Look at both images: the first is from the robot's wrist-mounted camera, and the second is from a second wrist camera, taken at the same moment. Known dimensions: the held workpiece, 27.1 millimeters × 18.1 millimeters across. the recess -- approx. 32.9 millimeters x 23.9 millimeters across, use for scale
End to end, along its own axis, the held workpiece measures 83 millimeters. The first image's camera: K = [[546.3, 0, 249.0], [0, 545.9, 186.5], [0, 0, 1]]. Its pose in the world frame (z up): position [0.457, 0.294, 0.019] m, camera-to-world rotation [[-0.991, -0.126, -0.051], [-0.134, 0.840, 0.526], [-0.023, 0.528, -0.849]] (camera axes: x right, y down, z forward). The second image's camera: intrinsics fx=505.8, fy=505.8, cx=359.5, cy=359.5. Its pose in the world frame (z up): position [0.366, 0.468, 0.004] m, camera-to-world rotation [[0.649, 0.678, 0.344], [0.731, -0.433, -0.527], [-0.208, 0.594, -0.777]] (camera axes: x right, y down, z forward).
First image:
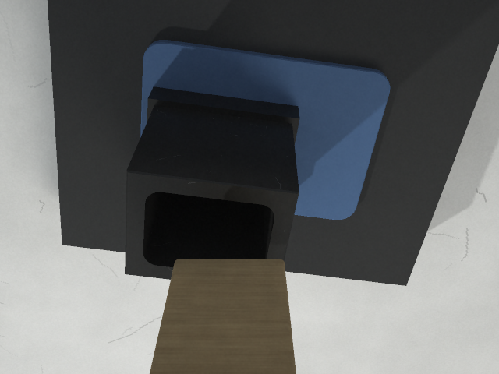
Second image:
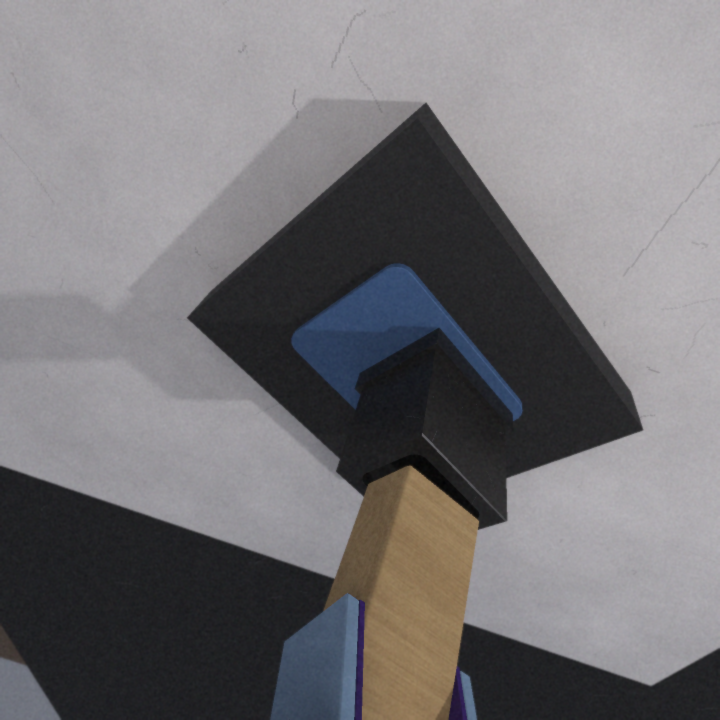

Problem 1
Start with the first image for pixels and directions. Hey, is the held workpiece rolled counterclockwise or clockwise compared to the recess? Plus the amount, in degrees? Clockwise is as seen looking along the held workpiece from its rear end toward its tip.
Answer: 8 degrees counterclockwise
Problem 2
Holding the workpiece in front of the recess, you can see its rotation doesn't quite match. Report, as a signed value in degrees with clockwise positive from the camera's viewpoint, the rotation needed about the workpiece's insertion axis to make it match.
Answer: +8 degrees
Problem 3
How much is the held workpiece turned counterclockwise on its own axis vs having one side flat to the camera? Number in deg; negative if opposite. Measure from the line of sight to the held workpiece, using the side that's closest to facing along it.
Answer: 3
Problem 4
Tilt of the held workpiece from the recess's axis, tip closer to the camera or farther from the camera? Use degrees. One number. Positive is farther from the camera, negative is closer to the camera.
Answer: 7
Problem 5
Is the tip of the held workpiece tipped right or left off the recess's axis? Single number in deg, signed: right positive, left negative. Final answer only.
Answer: 0
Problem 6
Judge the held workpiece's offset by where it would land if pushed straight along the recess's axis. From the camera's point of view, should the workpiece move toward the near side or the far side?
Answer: Toward the near side.
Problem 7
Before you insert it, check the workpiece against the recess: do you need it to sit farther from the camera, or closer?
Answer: Closer
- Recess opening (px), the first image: [207, 236]
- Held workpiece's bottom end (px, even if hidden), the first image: [230, 287]
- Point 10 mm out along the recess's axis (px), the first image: [203, 260]
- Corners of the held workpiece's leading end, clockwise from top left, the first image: [177, 260], [281, 260], [279, 314], [181, 314]
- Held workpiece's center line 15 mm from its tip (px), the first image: [228, 326]
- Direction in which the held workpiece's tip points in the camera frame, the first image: [0.00, -0.42, 0.91]
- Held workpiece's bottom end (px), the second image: [423, 501]
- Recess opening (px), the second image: [420, 497]
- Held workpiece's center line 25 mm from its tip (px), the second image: [401, 587]
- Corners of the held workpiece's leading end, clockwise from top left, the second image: [370, 483], [410, 465], [477, 519], [434, 532]
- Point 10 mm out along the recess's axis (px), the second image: [416, 524]
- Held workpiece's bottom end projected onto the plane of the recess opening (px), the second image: [426, 474]
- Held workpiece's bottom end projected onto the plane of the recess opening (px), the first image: [232, 263]
